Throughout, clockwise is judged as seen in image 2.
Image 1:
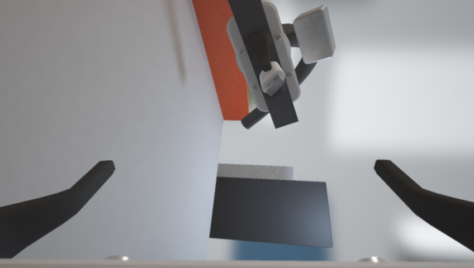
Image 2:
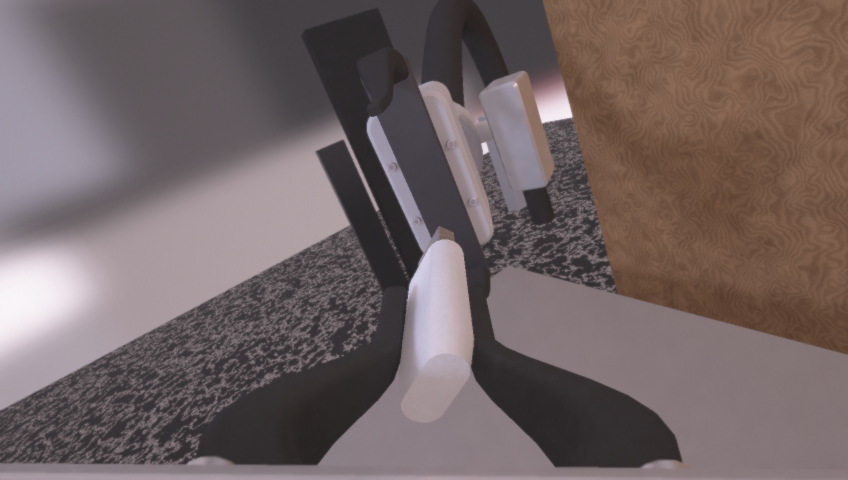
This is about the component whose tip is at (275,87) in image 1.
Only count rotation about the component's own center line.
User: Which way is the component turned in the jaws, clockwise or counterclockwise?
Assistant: clockwise
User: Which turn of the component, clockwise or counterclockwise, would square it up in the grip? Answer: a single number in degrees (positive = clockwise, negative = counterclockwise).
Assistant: -26.7
